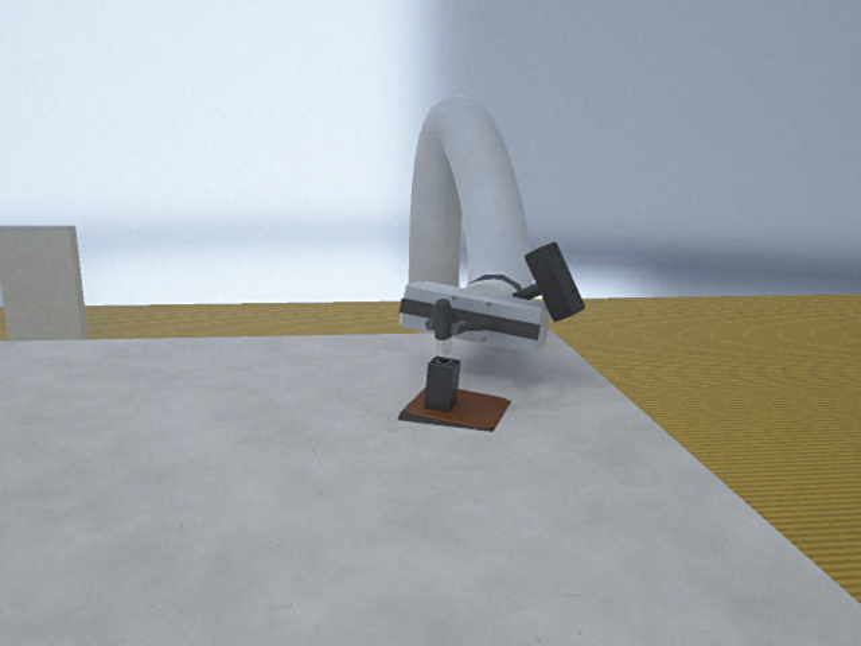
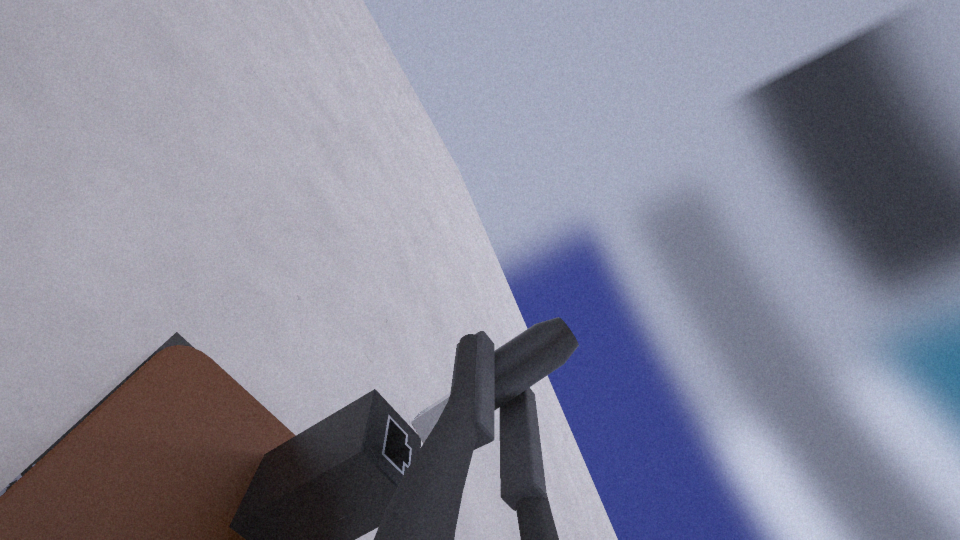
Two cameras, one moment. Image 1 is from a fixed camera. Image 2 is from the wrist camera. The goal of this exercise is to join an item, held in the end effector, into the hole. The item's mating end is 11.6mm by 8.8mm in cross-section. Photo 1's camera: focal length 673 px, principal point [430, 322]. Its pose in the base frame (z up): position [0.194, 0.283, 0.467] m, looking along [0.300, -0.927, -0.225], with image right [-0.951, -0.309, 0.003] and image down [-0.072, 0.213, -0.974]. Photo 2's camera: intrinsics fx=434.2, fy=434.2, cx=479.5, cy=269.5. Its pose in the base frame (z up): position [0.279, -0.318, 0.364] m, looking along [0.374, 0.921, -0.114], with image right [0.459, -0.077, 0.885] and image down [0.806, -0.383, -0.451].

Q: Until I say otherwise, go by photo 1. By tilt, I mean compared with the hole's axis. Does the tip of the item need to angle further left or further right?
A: Further left

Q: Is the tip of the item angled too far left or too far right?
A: Too far right

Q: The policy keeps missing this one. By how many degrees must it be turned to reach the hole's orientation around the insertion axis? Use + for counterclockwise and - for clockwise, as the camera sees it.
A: 28.7°

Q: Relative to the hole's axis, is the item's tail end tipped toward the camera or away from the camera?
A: Toward

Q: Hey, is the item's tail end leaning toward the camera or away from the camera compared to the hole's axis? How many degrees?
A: Toward, 10.6°

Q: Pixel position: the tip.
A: [444, 353]

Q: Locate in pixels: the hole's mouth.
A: [444, 361]

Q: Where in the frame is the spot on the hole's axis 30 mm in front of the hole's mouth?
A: [447, 326]

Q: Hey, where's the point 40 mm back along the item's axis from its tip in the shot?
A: [442, 308]

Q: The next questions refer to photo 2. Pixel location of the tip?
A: [420, 429]

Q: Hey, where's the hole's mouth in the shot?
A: [395, 443]

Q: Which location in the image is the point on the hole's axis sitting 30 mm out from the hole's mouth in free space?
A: [493, 388]

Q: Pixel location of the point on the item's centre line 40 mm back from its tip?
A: [547, 344]

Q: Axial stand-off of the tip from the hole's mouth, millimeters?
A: 7.3 mm

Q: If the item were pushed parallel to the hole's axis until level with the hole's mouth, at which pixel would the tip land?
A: [397, 442]

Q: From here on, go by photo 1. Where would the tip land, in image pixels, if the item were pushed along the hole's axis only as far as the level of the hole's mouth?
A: [443, 361]
